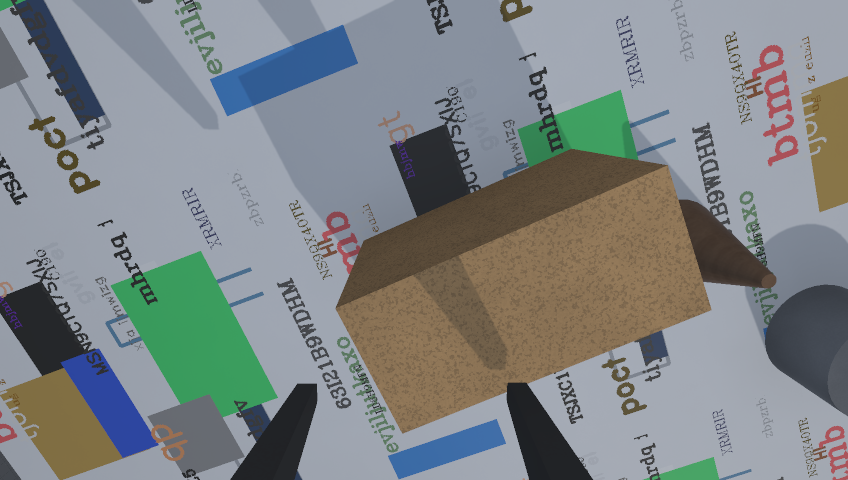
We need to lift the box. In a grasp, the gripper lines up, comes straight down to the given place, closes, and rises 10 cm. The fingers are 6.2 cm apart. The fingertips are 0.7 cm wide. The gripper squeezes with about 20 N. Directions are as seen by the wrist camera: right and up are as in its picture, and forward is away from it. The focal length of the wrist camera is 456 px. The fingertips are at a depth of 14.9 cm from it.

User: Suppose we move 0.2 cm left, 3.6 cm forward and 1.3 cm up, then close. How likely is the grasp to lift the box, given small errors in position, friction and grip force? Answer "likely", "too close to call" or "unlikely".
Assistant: unlikely

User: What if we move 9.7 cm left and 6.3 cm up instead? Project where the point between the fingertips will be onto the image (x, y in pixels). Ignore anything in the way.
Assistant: [116, 197]

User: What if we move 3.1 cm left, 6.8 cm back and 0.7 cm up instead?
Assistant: [231, 477]
